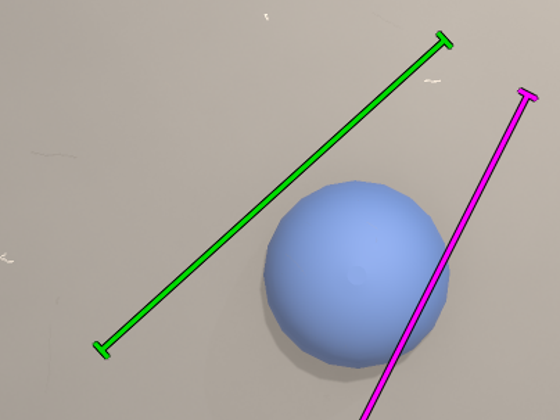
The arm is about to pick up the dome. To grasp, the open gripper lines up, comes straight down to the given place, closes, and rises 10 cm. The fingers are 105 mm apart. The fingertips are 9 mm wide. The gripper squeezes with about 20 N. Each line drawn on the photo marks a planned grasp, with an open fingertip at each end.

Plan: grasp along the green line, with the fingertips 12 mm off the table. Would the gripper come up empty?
Yes
